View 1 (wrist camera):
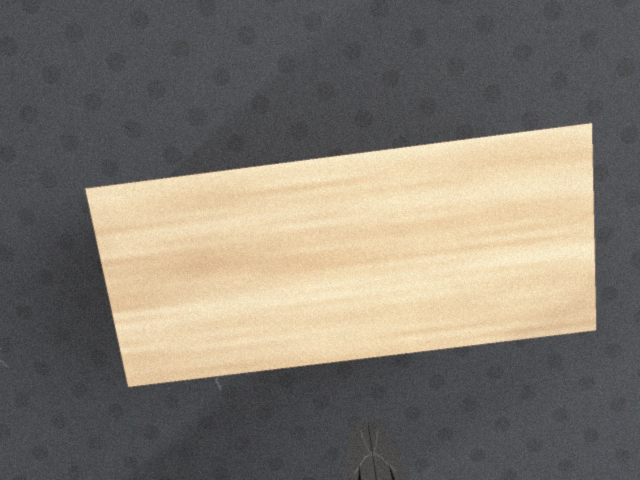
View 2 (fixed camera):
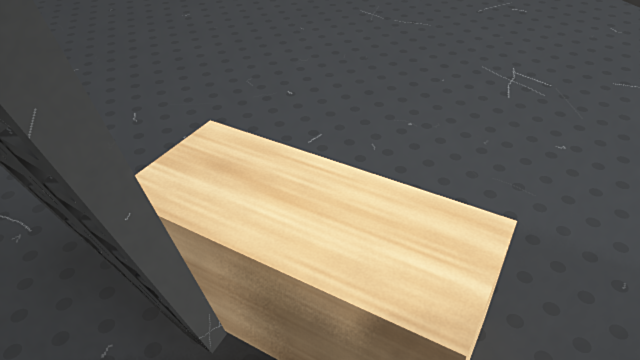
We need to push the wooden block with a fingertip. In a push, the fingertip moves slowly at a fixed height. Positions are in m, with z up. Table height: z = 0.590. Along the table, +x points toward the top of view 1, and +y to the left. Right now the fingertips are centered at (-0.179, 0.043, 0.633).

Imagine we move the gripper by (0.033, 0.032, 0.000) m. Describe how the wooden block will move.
It slides, and turns clockwise by about 15° (seen from above).

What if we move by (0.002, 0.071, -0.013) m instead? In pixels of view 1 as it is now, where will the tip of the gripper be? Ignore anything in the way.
(122, 394)

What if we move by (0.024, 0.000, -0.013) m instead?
(363, 324)
